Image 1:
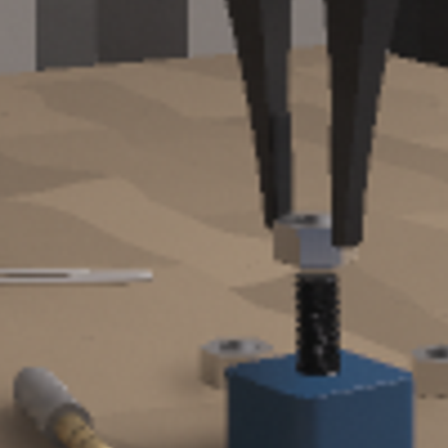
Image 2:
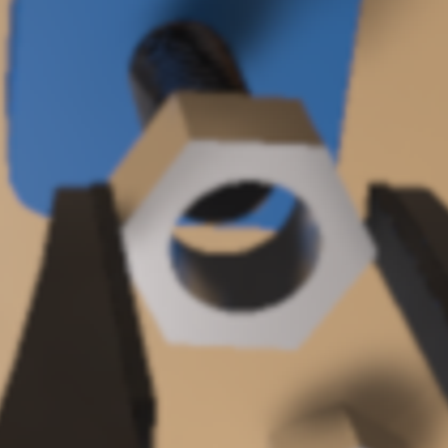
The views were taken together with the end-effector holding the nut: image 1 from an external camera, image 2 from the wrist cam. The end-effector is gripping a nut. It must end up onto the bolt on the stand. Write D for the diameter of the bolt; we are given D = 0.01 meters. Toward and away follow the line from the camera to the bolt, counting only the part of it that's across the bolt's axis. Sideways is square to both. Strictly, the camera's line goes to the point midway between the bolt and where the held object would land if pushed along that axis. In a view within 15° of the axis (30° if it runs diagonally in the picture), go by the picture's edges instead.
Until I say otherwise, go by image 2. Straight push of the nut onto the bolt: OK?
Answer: Yes. It's lined up and straight, so guide it straight on.
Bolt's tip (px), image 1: (317, 274)
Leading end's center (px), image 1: (316, 259)
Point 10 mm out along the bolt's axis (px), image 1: (316, 229)
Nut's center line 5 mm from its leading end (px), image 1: (315, 236)
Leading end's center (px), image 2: (225, 190)
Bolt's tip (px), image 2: (217, 172)
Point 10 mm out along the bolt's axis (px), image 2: (240, 237)
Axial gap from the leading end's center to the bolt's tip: 3 mm
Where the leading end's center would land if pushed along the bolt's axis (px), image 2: (218, 170)
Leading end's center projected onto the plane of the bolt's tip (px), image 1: (316, 275)
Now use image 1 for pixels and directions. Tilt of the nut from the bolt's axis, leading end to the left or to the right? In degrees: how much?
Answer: 0 degrees
